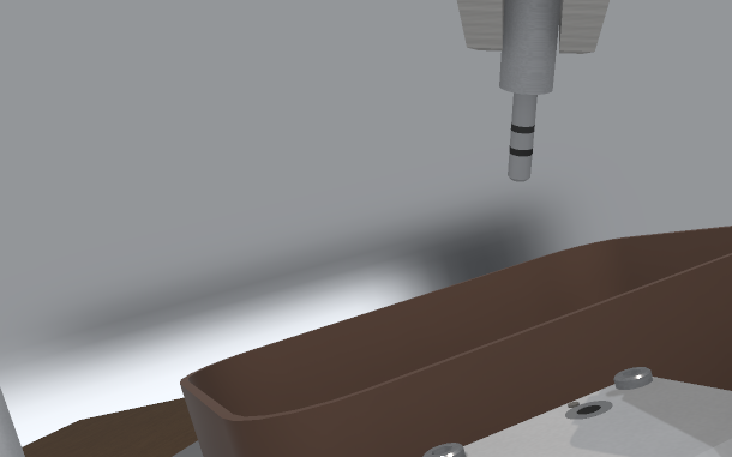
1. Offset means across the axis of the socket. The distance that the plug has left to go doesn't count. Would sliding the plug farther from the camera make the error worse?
No

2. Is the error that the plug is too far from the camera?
No

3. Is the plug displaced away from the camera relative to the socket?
No

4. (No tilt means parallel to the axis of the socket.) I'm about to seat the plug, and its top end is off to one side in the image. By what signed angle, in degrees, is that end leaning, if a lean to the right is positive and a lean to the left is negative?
18°

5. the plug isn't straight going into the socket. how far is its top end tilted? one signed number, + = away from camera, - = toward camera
-21°

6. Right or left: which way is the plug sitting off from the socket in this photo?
left
